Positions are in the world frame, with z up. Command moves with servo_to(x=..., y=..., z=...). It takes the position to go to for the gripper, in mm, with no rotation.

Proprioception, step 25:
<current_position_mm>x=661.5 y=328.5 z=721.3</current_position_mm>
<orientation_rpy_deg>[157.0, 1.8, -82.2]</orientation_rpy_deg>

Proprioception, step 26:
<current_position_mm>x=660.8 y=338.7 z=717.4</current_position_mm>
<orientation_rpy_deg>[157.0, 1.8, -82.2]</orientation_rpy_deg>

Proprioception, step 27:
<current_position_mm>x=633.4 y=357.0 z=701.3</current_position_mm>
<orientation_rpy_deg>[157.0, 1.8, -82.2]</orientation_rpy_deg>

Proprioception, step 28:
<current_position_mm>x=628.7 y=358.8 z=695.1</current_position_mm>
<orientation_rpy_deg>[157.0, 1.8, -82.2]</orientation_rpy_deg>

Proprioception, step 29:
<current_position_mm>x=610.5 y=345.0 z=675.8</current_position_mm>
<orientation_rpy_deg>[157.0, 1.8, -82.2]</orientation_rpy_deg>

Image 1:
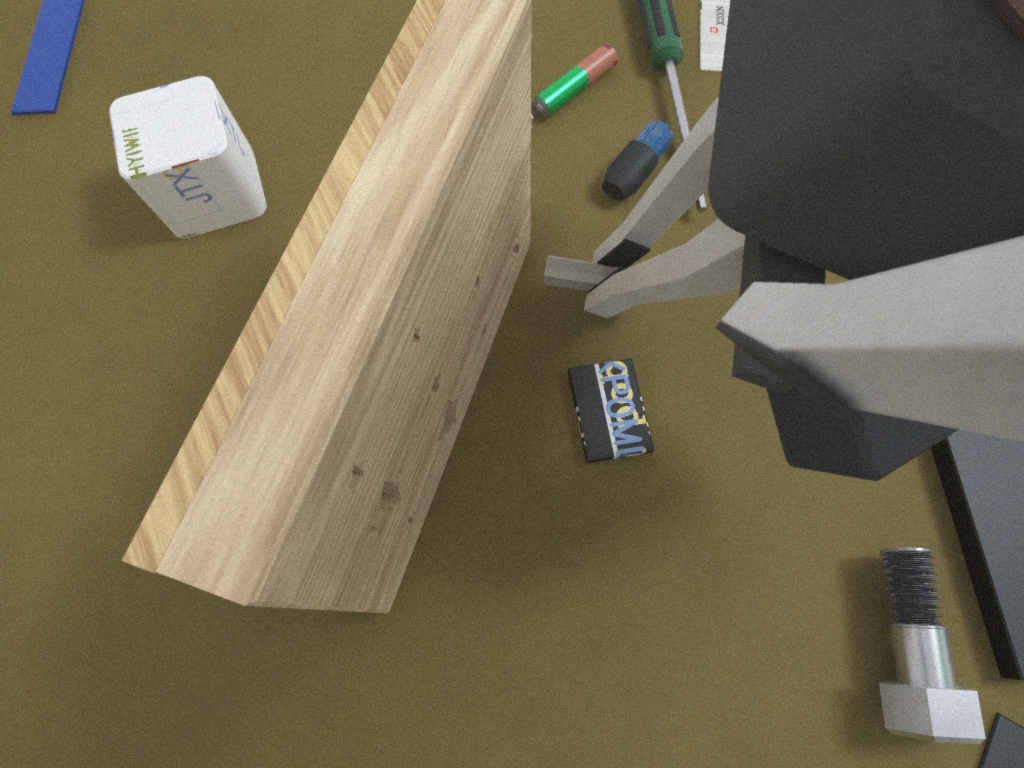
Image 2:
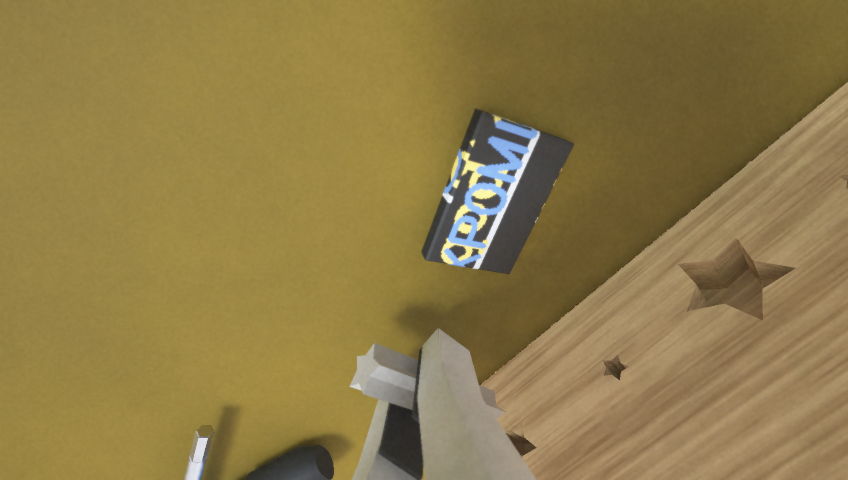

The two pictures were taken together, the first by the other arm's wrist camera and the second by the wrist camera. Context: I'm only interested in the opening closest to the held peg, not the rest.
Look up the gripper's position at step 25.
x=661.5 y=328.5 z=721.3
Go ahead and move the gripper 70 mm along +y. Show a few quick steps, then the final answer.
Now at x=610.5 y=345.0 z=675.8
Move by x=0.0 y=70.0 z=0.0
x: 610.5 + 0.0 = 610.5
y: 345.0 + 70.0 = 415.0
z: 675.8 + 0.0 = 675.8
Answer: servo_to(x=610.5, y=415.0, z=675.8)
